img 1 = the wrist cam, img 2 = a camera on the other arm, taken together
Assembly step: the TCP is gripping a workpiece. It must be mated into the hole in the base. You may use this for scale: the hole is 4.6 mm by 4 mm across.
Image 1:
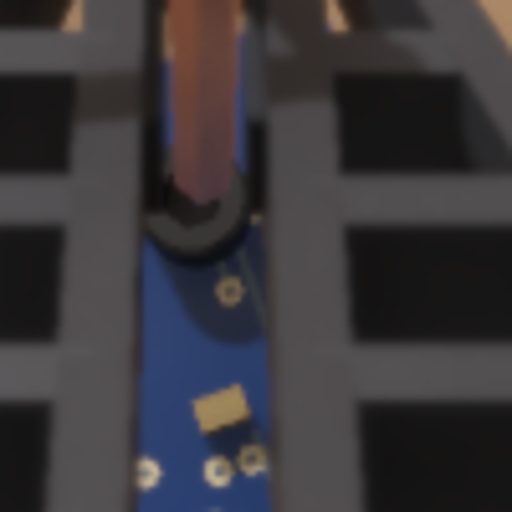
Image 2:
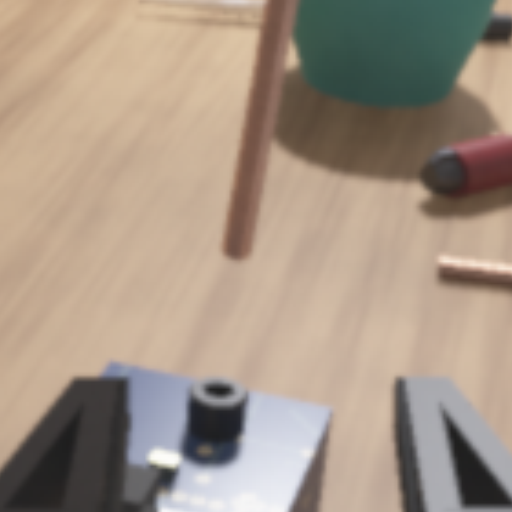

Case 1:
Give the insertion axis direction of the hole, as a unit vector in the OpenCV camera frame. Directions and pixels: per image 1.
[0.06, 0.40, 0.92]
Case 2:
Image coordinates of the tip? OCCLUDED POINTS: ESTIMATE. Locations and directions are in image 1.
(204, 175)
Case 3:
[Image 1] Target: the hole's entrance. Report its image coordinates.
(191, 196)
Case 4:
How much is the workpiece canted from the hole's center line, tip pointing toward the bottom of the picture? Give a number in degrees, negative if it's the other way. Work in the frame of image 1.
2
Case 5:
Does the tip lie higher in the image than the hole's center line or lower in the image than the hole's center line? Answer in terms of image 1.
lower
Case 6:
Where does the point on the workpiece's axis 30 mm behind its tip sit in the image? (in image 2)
(277, 21)
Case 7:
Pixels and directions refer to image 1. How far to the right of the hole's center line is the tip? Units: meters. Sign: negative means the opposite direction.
0.0022
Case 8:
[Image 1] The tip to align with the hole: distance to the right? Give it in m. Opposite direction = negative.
-0.0022
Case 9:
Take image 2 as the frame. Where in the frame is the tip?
(235, 254)
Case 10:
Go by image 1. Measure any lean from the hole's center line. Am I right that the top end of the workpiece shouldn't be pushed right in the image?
Yes
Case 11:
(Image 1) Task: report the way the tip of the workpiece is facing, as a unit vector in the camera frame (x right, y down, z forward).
[0.00, 0.43, 0.90]
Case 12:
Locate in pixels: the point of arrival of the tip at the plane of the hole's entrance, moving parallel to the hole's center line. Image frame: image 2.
(220, 404)
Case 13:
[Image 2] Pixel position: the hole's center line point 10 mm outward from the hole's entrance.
(225, 321)
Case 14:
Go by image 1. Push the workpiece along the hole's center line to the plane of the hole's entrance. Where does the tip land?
(224, 236)
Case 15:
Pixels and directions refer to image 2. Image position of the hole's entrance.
(218, 390)
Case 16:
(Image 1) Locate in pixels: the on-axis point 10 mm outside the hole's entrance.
(181, 167)
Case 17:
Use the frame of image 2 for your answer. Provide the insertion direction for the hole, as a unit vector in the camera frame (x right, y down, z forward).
[-0.09, 0.91, 0.41]
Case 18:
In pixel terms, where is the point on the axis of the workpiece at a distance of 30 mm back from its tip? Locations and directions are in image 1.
(204, 42)
